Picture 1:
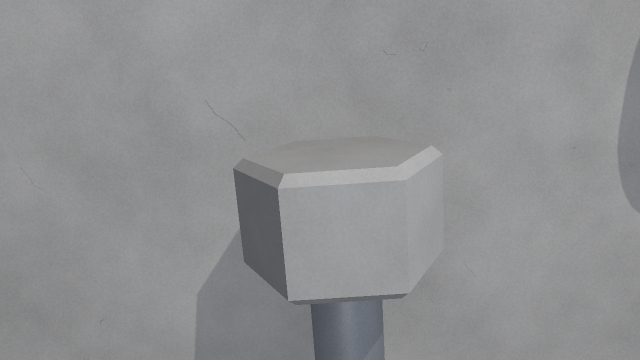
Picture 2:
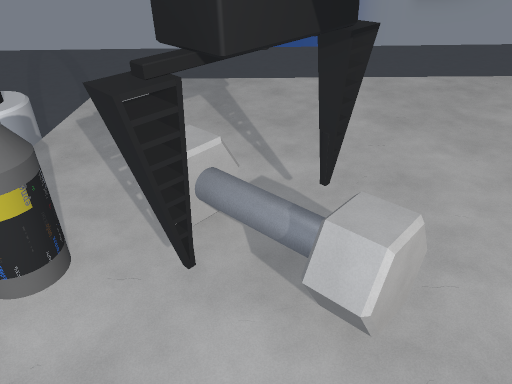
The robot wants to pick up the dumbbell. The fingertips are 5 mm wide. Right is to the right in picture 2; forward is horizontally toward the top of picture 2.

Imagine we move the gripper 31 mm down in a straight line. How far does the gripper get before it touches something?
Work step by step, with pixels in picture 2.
Path of the gripper's tip: (265, 219) to (266, 257)
Height above the table: 23 mm to -7 mm
After 25 mm, a finger hits the table at (322, 215).
Answer: About 25 mm
